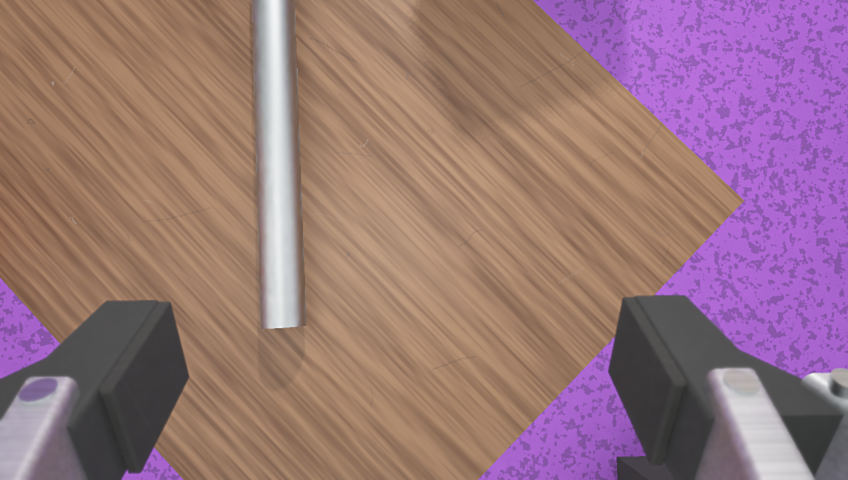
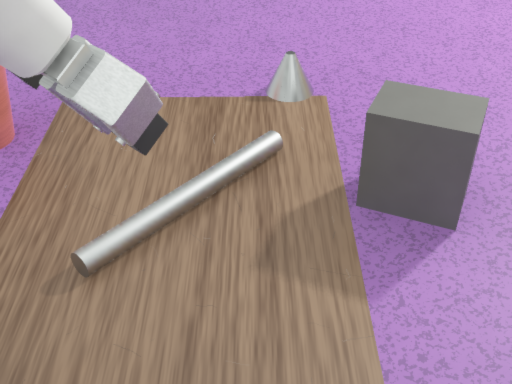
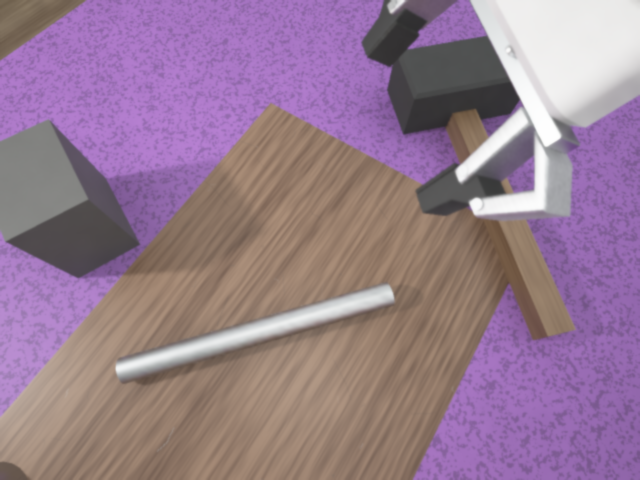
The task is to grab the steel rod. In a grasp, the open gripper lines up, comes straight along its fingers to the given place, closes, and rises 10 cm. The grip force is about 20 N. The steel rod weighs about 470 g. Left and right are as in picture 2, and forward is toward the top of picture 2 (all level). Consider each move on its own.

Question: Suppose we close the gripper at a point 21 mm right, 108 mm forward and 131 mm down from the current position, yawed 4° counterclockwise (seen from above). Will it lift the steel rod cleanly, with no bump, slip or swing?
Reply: No

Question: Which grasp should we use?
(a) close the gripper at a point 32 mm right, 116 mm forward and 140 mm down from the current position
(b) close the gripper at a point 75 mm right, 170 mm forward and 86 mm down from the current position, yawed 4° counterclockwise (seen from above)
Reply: (a)

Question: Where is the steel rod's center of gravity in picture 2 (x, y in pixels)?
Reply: (189, 194)

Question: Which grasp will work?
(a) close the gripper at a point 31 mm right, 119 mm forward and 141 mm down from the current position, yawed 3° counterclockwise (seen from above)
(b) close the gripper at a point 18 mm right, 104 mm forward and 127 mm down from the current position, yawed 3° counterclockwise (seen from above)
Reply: (a)

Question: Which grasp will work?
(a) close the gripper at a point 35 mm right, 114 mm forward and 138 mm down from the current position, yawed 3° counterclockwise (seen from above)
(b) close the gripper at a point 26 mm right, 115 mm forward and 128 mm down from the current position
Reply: (a)

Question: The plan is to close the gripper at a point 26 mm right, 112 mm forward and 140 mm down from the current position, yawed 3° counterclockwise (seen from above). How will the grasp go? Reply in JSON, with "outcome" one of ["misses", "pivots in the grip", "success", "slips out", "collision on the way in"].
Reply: {"outcome": "success"}

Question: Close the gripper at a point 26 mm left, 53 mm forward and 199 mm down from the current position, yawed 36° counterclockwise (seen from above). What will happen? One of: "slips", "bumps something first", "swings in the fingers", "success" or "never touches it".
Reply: bumps something first
